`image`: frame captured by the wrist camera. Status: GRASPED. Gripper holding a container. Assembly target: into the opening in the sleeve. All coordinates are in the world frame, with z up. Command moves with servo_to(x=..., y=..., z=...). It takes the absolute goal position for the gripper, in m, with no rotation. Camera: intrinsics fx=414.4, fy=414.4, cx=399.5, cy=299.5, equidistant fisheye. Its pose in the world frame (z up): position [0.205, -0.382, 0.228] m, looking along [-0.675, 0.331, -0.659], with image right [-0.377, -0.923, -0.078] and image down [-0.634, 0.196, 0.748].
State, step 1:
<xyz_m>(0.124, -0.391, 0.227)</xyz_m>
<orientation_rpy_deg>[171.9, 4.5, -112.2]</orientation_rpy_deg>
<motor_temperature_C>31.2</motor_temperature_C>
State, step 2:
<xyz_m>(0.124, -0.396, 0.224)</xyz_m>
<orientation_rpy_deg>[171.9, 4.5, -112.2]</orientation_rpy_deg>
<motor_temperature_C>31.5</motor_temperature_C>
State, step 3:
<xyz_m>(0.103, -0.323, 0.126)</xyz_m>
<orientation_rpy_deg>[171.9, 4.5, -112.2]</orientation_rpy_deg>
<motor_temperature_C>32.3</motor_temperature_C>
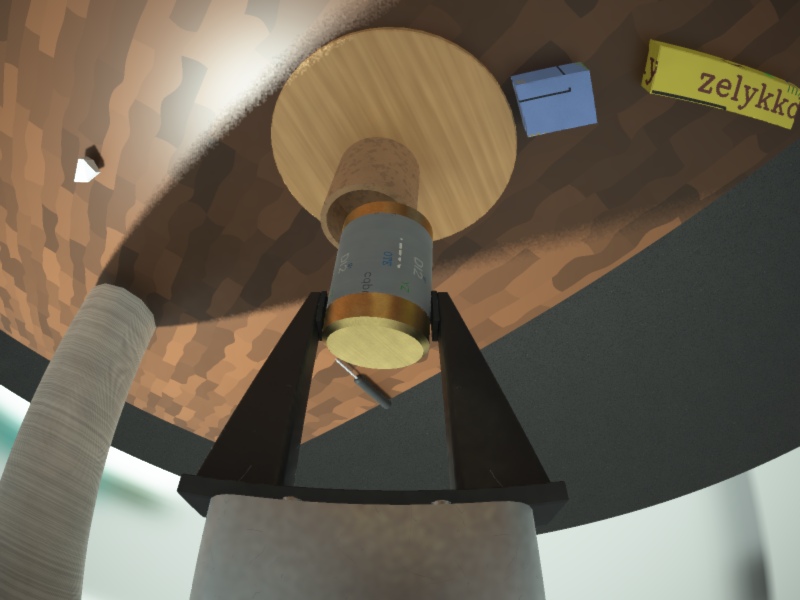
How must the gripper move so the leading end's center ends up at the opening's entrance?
servo_to(x=0.098, y=-0.308, z=0.110)
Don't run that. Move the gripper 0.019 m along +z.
servo_to(x=0.103, y=-0.323, z=0.145)
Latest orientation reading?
[171.9, 4.5, -112.2]
